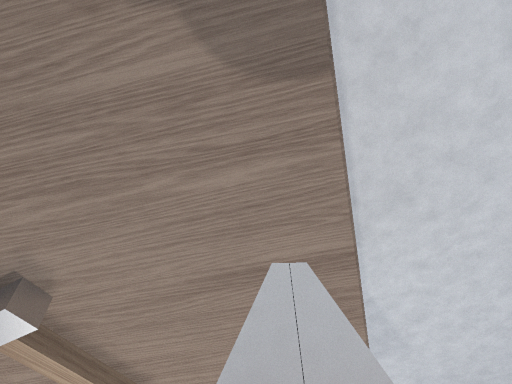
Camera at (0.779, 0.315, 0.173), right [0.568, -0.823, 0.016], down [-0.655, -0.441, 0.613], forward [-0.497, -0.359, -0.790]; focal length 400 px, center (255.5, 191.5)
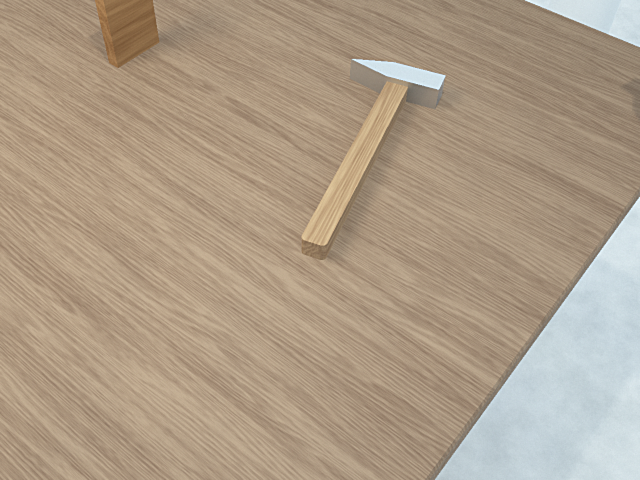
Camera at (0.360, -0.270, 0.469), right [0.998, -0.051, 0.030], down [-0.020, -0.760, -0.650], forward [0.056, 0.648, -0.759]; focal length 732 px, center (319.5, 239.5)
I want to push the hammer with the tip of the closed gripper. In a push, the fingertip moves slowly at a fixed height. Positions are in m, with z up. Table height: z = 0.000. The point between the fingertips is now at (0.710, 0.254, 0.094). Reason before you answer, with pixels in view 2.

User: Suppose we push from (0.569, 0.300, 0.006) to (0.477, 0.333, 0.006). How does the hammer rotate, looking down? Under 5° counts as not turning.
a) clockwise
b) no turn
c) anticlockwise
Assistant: Center of mass: (398, 92)
Path: (485, 103) to (390, 83)
Looking along the push, its line passes 0.019 m right of the center of mass.
Pushing on the right turns it counterclockwise.
Answer: c
